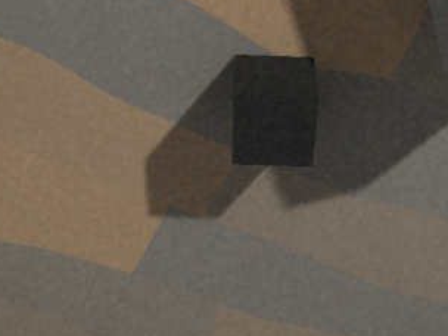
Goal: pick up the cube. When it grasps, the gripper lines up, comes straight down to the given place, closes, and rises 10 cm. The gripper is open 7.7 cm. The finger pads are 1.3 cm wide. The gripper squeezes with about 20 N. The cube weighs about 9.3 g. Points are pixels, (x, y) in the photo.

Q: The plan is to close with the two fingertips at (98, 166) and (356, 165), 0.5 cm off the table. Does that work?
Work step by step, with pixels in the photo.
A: Way in: clear.
Between the pads: nothing. They close 0.5 cm to the side of it.
Answer: No.
